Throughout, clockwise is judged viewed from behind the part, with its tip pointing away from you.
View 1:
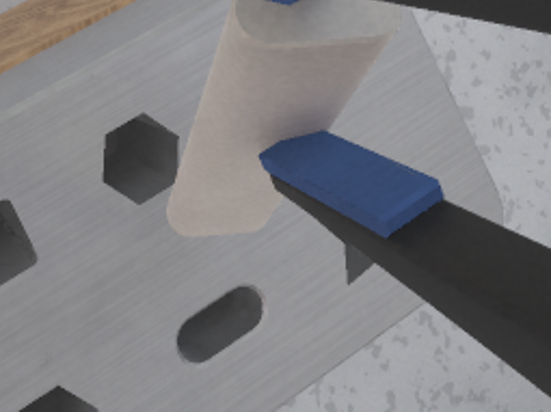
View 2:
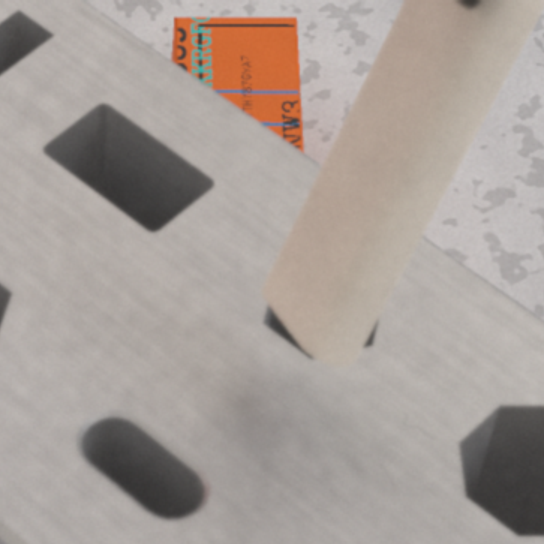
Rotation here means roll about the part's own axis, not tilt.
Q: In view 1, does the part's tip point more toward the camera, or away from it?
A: Away
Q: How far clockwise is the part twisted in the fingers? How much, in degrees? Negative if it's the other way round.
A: +25.9
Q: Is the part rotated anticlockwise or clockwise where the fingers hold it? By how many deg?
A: 25.9 deg clockwise
